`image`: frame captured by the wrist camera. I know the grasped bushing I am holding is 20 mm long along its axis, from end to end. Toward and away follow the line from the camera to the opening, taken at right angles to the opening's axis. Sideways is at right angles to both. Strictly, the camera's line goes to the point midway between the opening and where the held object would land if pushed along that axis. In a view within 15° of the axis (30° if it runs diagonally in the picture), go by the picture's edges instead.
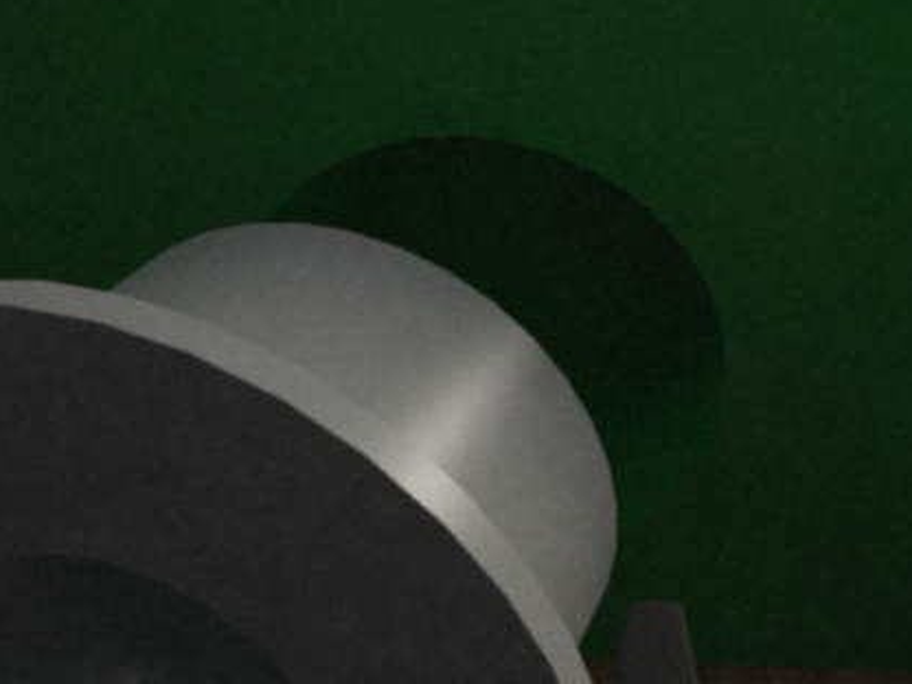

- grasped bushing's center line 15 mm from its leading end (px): (191, 658)
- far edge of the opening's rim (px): (386, 524)
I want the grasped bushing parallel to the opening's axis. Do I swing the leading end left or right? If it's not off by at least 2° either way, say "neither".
left
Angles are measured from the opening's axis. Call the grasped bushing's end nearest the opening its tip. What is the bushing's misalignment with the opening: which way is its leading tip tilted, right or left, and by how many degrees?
Right, 8 degrees
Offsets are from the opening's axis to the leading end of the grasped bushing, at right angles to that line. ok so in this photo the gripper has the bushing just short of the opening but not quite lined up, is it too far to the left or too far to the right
too far to the left
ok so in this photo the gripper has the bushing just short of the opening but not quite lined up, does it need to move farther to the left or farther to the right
farther to the right
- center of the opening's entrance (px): (482, 357)
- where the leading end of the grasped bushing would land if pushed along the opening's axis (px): (432, 332)
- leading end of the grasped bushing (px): (346, 475)
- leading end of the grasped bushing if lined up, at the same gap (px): (406, 503)
